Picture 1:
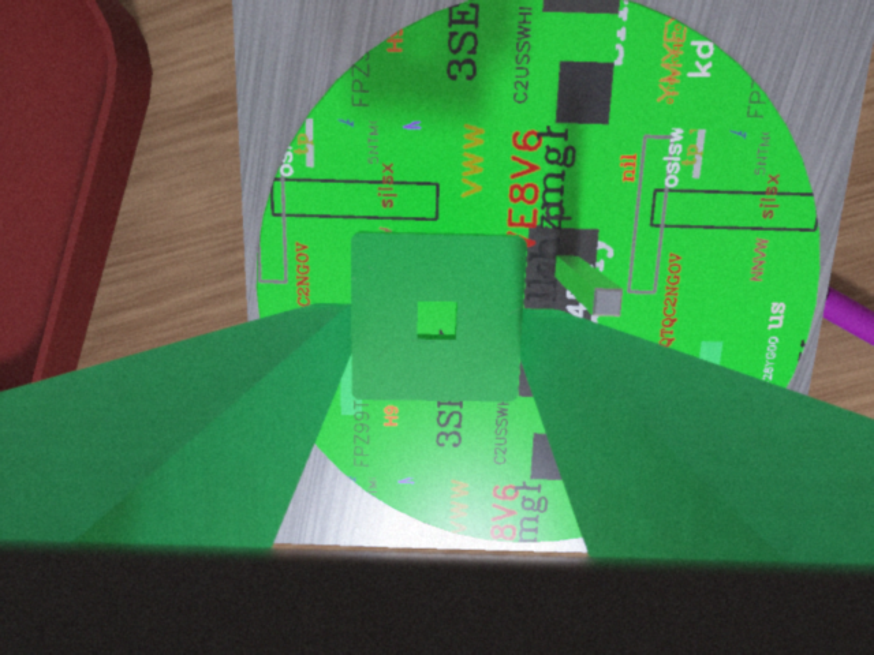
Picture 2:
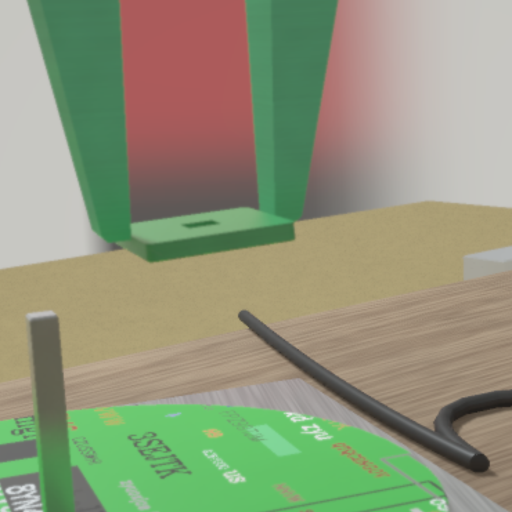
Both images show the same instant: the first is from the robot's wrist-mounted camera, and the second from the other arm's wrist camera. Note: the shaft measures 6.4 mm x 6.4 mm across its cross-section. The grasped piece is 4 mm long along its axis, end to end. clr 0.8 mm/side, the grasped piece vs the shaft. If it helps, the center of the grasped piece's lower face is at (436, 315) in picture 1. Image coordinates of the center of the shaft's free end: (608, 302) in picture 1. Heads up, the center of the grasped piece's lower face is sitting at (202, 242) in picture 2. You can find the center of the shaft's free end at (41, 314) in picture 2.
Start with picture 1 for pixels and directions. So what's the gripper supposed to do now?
Swing the grasped piece's back end 2 deg left, pivoting on its leading end. Shift the grasped piece 39 mm right. Then guide it straight on.
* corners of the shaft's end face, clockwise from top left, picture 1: (597, 290), (621, 291), (618, 314), (595, 313)
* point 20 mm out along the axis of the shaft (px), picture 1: (633, 325)
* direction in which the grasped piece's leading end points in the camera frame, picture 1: [-0.04, -0.26, 0.97]
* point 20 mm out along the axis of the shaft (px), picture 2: (34, 225)
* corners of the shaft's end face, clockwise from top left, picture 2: (27, 313), (51, 310), (55, 314), (31, 317)
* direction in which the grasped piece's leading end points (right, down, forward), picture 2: [0.09, 0.98, 0.16]
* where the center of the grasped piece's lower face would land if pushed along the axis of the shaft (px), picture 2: (205, 292)
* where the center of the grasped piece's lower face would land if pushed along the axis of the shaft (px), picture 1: (436, 303)
